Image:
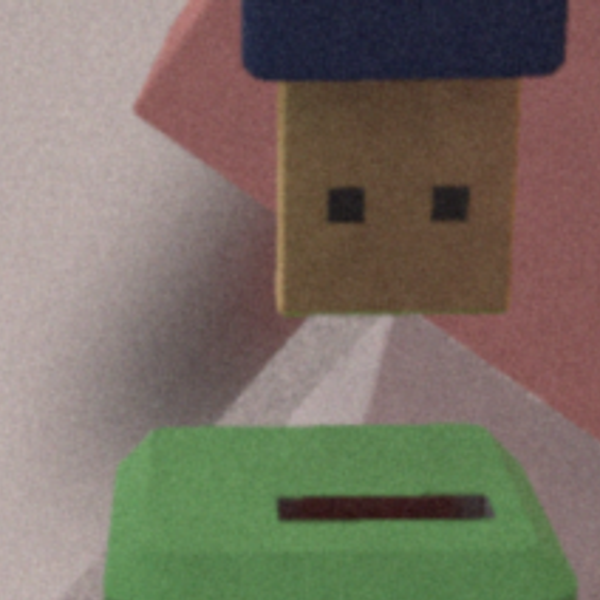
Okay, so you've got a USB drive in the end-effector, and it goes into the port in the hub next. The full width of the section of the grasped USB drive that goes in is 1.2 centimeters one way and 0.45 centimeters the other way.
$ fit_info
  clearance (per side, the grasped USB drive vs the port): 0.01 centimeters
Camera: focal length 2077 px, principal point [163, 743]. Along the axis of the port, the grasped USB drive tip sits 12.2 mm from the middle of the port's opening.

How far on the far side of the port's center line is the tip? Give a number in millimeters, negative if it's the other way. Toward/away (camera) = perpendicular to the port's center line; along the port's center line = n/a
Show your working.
Tip at [391, 306], port at [384, 507]
Gap along the axis ≈ 12.2 mm
Pushed straight in, it lands at [384, 526]
Its miss has a component of 18.8 px closer to the camera
Scale that way ≈ 5.61 px/mm
Offset = 18.8 / 5.61 = 3.4 mm
=> -3.4
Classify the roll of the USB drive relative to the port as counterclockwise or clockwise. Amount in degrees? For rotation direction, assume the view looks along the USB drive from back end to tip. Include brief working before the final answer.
Across its tip, its midline runs from [277, 308] to [504, 304]
Matched to the port, that would run from [277, 308] to [504, 304]
So it's rolled about 0°
=> 0°
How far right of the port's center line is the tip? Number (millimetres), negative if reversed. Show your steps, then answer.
Tip at [391, 306], port at [384, 507]
Gap along the axis ≈ 12.2 mm
Pushed straight in, it lands at [384, 526]
Its miss has a component of 1.1 px right
Scale that way ≈ 17.9 px/mm
Offset = 1.1 / 17.9 = 0.1 mm
=> 0.1
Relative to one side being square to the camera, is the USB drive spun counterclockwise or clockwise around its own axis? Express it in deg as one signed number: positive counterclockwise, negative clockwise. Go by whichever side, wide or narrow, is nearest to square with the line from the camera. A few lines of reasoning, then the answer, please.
Across its tip, its midline runs from [277, 308] to [504, 304]
Square to the camera, that would run from [277, 305] to [505, 307]
So it's rolled about 5° counterclockwise
=> 5
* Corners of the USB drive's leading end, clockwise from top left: [276, 298], [499, 295], [510, 314], [279, 317]
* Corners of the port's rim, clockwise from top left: [274, 496], [486, 493], [497, 519], [277, 522]
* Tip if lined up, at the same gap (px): [390, 292]
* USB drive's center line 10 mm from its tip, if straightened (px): [396, 110]
